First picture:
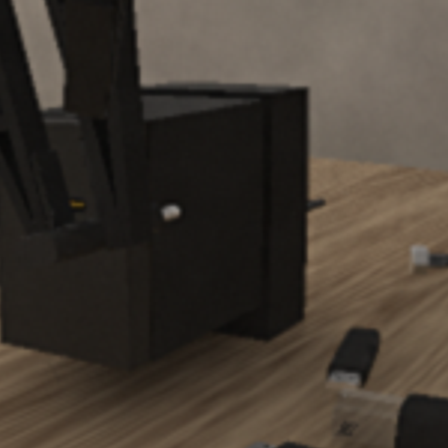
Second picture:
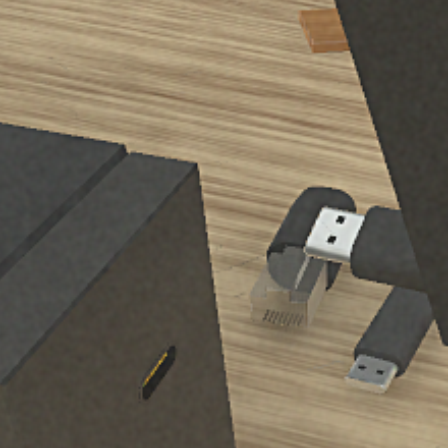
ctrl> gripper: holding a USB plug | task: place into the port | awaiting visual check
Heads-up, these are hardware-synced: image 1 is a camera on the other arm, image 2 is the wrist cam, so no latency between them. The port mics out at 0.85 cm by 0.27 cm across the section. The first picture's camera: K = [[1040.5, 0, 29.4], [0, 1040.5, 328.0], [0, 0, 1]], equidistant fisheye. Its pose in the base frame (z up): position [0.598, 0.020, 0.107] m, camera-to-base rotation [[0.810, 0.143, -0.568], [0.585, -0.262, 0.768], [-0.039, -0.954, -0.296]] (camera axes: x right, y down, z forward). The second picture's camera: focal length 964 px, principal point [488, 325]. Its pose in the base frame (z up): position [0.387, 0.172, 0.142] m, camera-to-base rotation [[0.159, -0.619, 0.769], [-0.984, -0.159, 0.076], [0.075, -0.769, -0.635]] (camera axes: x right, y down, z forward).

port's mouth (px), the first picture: [69, 204]
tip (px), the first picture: [163, 214]
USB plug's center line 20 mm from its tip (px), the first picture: [106, 230]
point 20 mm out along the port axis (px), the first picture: [15, 219]
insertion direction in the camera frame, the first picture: [0.62, -0.26, 0.74]
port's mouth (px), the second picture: [159, 372]
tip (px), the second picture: [314, 230]
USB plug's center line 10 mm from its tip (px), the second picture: [383, 245]
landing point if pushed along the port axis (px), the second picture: [257, 220]
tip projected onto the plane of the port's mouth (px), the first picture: [183, 207]
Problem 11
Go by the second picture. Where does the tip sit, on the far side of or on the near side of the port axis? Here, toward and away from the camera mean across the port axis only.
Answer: far side
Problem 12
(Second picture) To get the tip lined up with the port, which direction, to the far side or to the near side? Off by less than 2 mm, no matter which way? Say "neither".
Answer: near side
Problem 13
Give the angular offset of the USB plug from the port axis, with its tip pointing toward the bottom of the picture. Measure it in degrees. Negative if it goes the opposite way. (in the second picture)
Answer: -1.6
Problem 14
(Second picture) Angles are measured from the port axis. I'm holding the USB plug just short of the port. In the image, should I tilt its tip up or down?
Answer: Down
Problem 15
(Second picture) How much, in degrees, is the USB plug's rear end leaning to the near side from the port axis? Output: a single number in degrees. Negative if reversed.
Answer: +2.0
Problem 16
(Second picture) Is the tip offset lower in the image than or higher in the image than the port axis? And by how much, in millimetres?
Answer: 21 mm higher
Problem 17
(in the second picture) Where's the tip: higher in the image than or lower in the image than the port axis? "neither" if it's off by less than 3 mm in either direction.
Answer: higher
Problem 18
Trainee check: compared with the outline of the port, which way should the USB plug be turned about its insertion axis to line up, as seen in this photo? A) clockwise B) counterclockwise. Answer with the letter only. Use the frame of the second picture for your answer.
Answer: A
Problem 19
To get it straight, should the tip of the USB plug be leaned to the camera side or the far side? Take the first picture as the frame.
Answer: Lean it 2.4° to the far side.
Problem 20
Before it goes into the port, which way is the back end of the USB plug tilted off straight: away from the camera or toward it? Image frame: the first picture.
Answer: The back end is tilted 2.4° away from the camera.
